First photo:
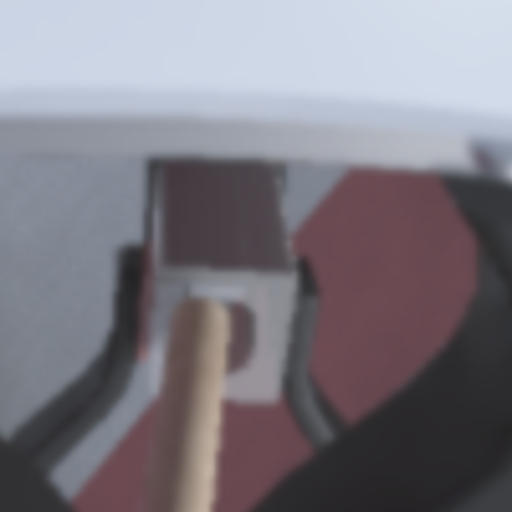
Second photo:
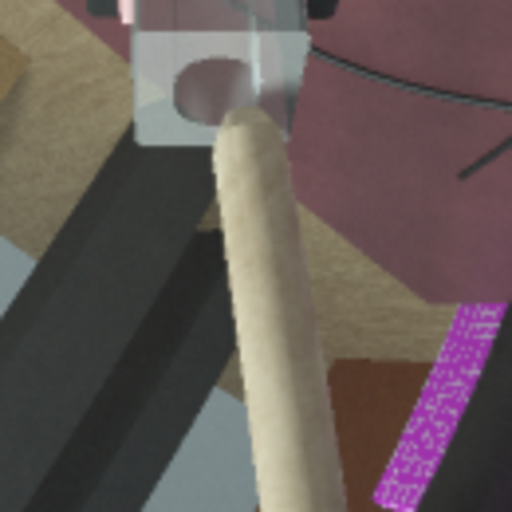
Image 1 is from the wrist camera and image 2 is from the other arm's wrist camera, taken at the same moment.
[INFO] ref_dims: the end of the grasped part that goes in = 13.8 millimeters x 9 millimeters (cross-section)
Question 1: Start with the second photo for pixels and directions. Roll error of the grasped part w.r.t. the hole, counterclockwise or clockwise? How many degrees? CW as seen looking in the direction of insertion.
0 degrees
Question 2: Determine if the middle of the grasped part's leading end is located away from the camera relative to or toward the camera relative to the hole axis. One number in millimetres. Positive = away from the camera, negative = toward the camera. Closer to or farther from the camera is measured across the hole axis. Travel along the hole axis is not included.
4.9
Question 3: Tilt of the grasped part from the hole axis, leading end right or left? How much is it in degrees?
5 degrees left
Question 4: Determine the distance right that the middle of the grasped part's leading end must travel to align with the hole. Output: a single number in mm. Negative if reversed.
-3.4
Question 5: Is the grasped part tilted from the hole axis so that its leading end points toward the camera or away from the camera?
Toward
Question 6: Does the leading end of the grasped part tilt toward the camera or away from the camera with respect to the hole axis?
Toward
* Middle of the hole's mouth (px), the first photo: (221, 337)
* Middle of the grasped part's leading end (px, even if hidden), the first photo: (199, 319)
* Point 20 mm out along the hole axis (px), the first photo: (225, 417)
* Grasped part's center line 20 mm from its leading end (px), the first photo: (190, 391)
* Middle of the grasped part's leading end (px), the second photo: (243, 120)
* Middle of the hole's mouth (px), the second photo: (216, 93)
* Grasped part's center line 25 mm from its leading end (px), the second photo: (271, 295)
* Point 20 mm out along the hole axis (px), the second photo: (222, 229)
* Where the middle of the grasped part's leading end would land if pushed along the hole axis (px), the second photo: (242, 111)
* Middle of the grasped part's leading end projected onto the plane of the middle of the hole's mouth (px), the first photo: (199, 314)
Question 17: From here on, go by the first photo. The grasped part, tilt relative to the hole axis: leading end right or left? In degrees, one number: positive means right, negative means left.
5
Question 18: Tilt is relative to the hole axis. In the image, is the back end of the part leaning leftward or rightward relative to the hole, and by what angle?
Leftward, 5°
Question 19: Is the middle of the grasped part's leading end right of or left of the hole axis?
Left
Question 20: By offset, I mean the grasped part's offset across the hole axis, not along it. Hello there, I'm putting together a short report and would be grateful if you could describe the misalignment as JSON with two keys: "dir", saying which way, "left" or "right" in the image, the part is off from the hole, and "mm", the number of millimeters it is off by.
{"dir": "left", "mm": 3.2}
